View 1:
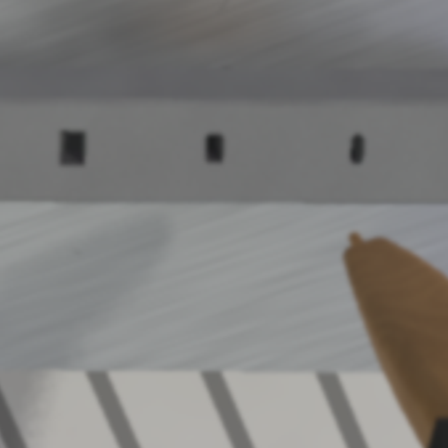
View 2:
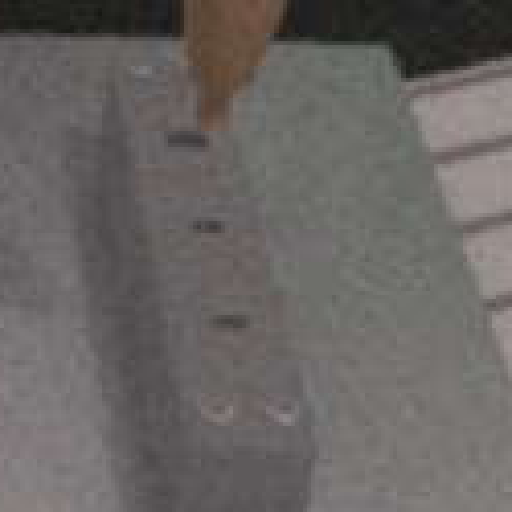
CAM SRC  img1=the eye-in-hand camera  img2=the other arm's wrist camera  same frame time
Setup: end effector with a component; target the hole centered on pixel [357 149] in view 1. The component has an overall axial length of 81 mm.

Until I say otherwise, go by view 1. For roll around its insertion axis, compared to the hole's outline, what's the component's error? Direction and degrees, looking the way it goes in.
Counterclockwise 20°
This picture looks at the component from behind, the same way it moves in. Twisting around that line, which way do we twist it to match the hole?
Clockwise.
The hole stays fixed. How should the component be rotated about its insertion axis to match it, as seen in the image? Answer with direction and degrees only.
clockwise 20 degrees
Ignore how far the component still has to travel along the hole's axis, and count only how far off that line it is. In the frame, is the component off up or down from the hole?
down
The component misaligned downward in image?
Yes
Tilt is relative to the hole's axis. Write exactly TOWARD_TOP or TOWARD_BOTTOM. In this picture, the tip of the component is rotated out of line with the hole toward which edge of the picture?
TOWARD_BOTTOM
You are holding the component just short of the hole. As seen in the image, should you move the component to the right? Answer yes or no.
Yes
